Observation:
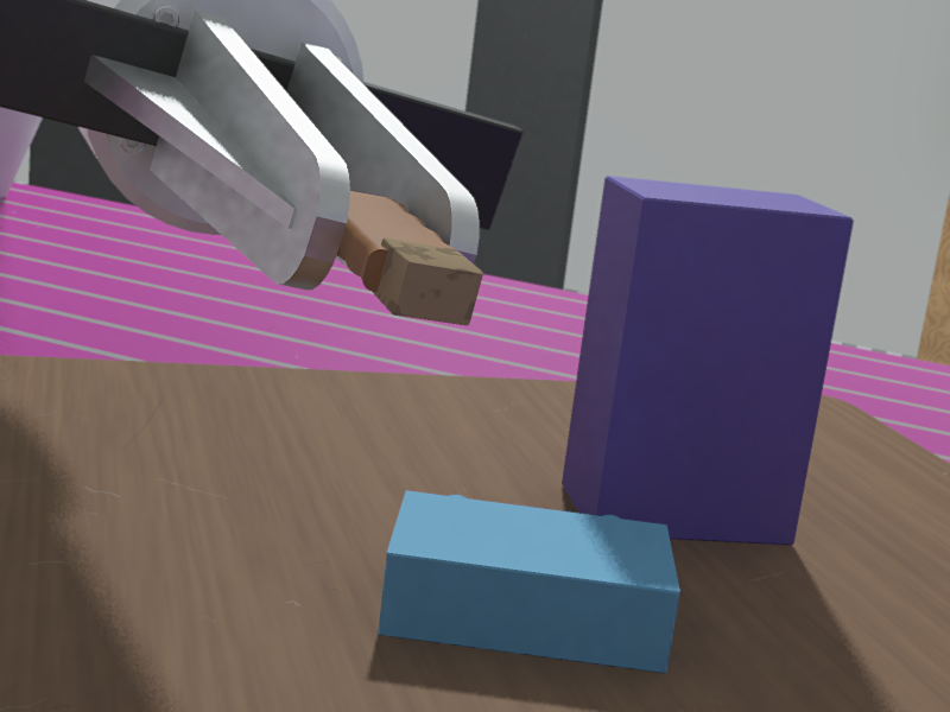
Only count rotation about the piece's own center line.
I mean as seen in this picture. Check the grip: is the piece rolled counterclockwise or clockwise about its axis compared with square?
counterclockwise

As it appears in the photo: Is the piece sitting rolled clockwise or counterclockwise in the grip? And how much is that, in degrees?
counterclockwise, 4 deg

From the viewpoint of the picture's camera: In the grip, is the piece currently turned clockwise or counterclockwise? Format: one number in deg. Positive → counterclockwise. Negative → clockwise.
4
